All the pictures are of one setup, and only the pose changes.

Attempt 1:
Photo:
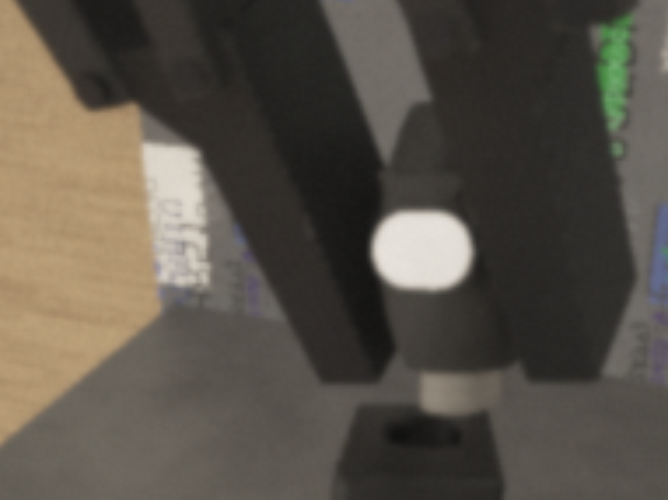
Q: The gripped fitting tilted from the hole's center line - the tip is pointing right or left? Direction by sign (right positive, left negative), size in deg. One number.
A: 0.0
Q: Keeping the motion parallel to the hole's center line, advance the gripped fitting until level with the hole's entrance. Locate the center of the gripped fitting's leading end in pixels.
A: [460, 429]

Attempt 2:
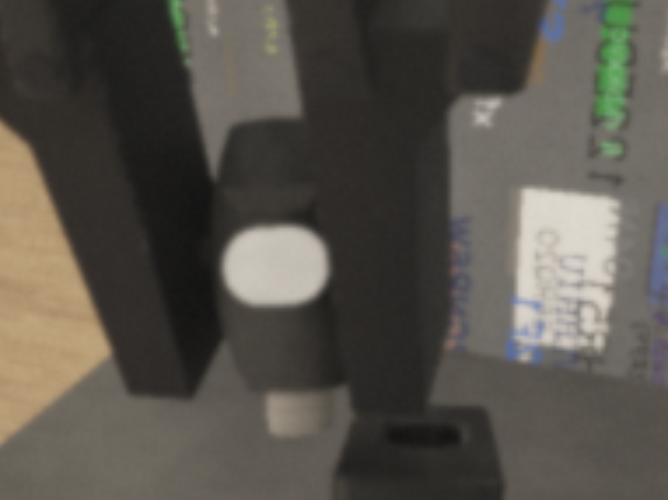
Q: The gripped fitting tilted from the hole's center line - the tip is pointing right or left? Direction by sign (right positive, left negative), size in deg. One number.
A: 4.2
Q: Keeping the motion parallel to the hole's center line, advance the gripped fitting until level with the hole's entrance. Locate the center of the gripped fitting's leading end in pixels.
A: [303, 431]

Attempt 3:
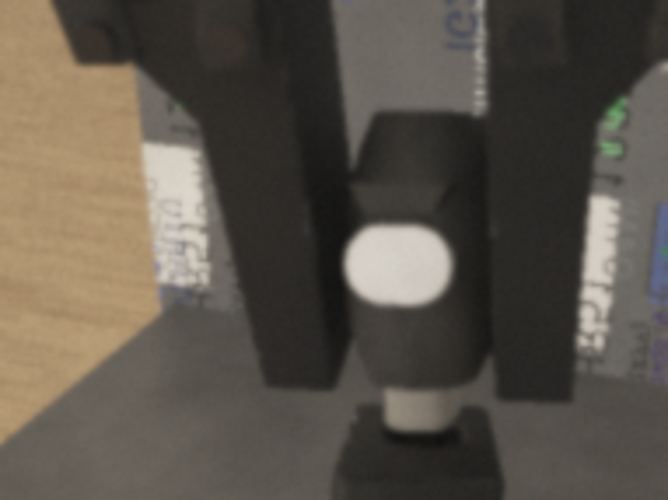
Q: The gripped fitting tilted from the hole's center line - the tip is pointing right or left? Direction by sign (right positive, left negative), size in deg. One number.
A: 0.0
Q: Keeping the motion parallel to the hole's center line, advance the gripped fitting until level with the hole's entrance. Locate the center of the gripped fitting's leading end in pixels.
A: [423, 434]

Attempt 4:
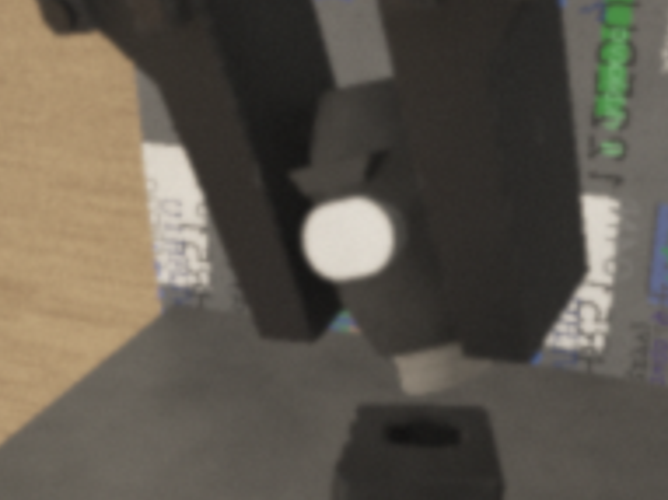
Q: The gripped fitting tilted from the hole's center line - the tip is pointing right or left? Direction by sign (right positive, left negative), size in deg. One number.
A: 13.6
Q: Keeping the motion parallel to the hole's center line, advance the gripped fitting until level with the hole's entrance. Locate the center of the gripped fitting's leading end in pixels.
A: [448, 431]

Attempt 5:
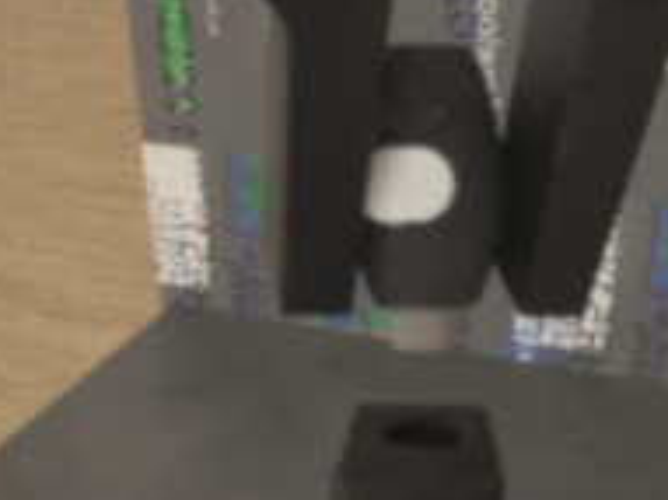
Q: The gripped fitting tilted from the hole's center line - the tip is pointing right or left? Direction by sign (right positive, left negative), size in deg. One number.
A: 1.9
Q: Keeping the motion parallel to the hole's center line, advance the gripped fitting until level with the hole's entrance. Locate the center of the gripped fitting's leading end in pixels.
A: [426, 420]

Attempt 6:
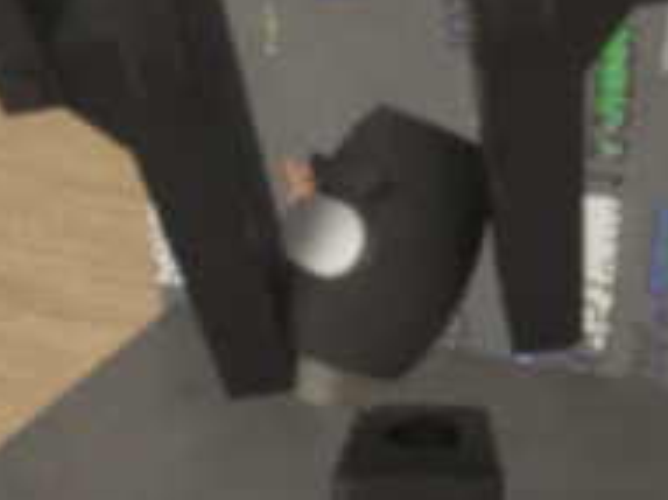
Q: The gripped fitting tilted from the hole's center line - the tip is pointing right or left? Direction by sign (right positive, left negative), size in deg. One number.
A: -20.3
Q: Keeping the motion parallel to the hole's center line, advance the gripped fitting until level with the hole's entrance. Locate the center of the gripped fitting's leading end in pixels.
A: [331, 422]
